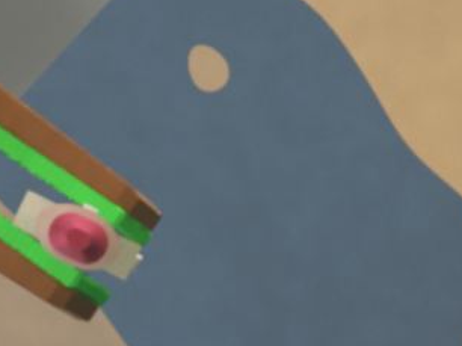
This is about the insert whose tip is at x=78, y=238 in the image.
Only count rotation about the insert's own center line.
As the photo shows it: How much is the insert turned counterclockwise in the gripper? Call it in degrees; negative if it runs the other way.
9
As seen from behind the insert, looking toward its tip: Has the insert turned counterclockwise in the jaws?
No
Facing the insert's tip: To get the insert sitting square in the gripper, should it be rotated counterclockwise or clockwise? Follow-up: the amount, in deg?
Clockwise, 9°
